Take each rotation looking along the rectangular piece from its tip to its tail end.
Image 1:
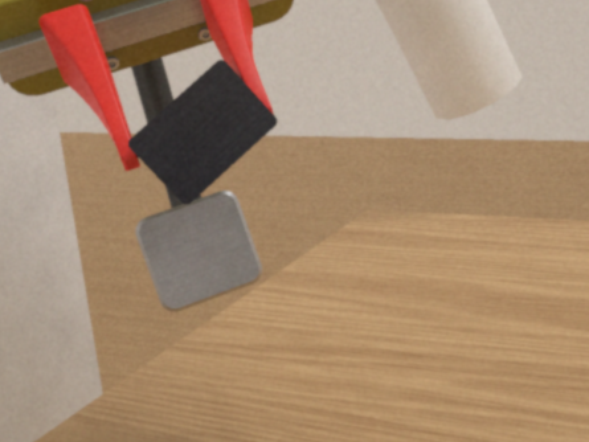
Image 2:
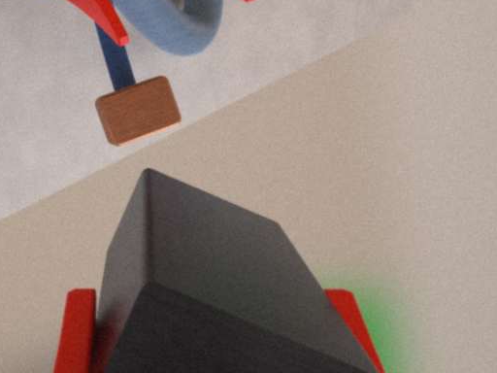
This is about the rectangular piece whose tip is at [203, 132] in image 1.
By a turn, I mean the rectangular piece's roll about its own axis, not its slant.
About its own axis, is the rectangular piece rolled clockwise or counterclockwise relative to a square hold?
Counterclockwise

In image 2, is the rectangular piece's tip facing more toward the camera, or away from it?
Away

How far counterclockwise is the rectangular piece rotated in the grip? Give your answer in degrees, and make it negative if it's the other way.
+23
